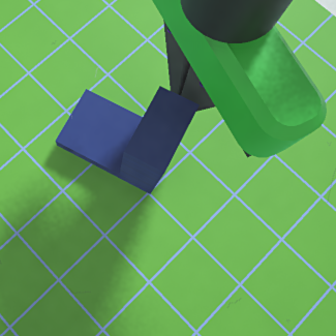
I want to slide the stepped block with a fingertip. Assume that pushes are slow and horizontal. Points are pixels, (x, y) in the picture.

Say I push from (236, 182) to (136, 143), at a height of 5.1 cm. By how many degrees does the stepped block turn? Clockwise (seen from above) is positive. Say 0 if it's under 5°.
17
